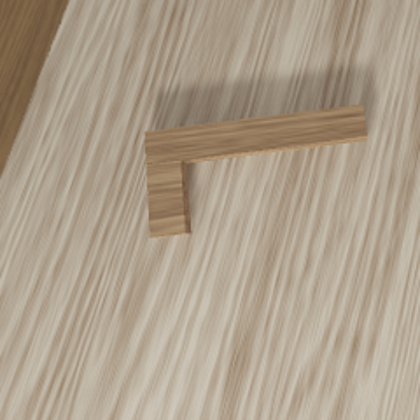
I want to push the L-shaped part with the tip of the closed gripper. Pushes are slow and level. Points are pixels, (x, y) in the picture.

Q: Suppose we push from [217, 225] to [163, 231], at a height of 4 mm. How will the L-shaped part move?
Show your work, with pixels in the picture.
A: In the picture, it goes mostly left.
The center of mass is at [236, 151].
The push's line passes below the center of mass.
Pushing left, below the center of mass, turns it clockwise.
Answer: It slides, and turns clockwise by about 10° (seen from above).
